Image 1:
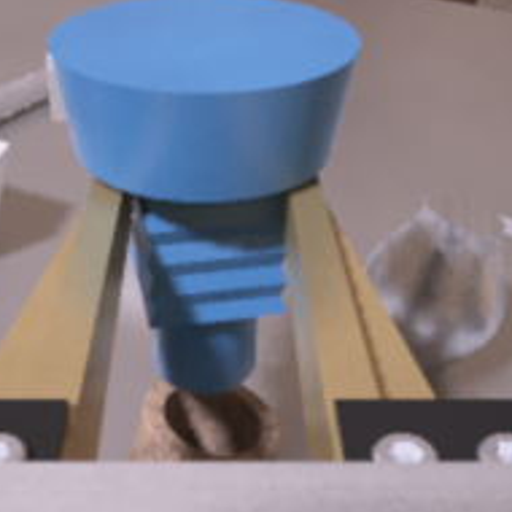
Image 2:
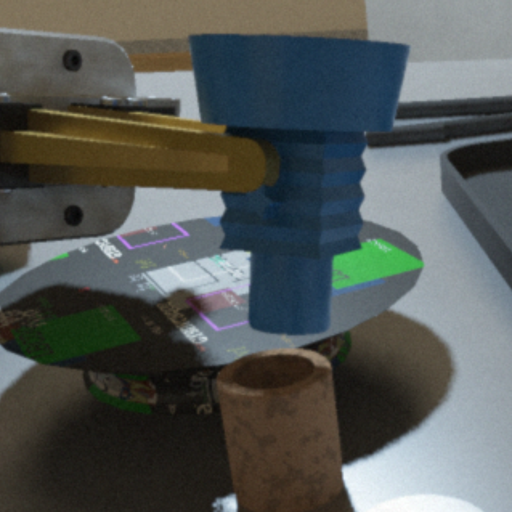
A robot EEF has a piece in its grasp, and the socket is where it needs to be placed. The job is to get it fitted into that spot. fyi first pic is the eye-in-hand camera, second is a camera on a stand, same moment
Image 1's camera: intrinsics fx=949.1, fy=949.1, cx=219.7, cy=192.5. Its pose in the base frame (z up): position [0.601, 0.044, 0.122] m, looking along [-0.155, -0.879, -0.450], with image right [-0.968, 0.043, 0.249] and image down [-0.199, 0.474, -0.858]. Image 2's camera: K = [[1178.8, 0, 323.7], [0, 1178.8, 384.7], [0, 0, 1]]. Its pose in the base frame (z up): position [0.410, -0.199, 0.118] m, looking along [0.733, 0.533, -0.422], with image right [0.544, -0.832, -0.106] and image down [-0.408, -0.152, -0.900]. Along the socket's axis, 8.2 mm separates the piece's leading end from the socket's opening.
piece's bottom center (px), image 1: (205, 362)
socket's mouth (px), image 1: (213, 417)
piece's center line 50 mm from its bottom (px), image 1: (204, 52)
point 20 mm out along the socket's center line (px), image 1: (246, 315)
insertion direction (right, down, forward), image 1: [-0.25, 0.86, 0.45]
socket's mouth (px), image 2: (273, 371)
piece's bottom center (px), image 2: (289, 327)
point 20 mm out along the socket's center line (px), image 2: (260, 273)
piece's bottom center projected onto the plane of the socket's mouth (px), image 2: (294, 366)
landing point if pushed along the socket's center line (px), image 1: (192, 403)

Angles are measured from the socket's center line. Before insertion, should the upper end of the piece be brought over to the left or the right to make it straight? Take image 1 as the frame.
right

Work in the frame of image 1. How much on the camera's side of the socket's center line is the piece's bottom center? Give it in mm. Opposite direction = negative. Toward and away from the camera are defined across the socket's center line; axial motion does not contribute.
-1.8

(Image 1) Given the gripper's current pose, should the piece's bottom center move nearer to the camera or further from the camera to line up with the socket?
nearer

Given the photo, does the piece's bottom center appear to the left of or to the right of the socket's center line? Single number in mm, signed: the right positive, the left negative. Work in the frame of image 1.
-3.7

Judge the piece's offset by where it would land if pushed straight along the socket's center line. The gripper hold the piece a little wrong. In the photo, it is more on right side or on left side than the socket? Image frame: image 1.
Left side
